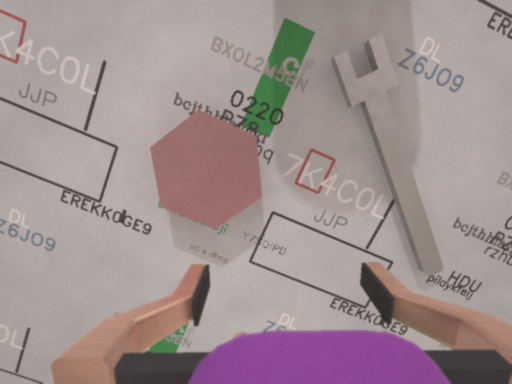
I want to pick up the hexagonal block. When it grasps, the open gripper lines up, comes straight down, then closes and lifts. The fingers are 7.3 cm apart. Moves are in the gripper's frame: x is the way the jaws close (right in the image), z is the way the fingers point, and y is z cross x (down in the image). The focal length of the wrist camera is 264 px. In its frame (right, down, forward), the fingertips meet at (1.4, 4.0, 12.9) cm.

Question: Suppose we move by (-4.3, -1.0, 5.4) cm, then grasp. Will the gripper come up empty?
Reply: Yes.
